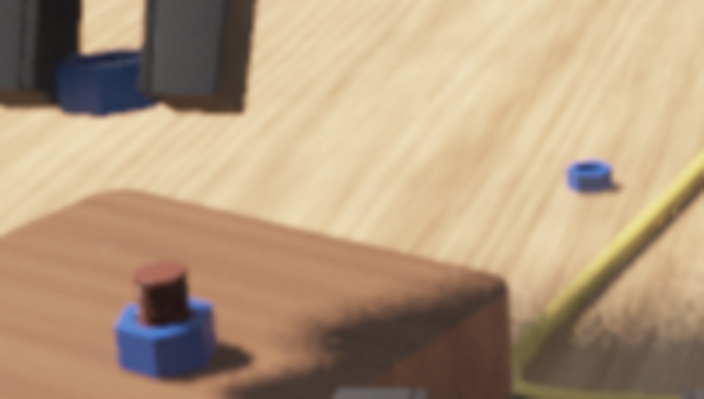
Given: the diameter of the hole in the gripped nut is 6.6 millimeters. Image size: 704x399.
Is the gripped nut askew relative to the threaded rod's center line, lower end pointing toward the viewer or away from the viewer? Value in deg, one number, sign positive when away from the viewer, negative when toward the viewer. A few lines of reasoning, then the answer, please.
Lower end at (116, 107)
10 mm back along its center line: (103, 8)
If it were straight, that would be at (106, 10)
The difference has a component of 3.1 px away from the viewer
At about 2.67 px/mm, that's 3.1 / 2.67 = 1.2 mm
Its top leans asin(1.2 / 10) = 7° that way, so its lower end points toward the viewer
So: -7
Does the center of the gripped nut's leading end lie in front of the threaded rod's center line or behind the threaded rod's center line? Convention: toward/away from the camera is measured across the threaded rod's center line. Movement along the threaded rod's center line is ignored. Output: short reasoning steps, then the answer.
Lower end at (116, 107), threaded rod at (159, 270)
Gap along the axis ≈ 21.5 mm
Pushed straight on, it lands at (138, 302)
Its miss has a component of 29.5 px toward the viewer
Scale that way ≈ 3.79 px/mm
Offset = 29.5 / 3.79 = 7.8 mm
So: In front
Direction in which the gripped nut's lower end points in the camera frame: [0.08, 0.97, 0.22]
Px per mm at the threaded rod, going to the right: 9.5
